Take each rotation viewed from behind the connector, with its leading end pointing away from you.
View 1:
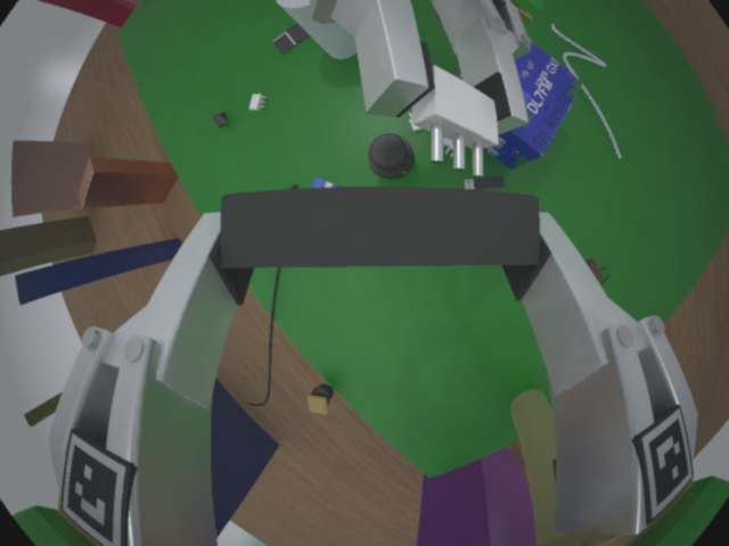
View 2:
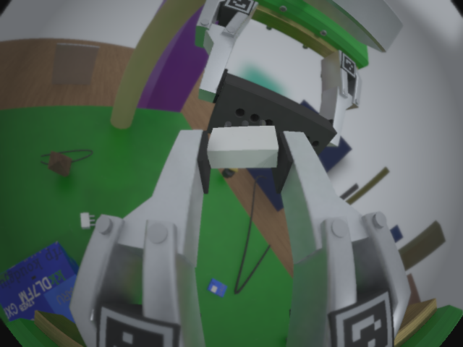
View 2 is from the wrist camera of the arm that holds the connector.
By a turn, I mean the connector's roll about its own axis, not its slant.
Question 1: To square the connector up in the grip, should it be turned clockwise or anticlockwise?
Clockwise

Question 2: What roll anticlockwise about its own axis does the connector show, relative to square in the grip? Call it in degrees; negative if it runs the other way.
+8

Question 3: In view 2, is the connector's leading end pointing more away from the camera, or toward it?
Away
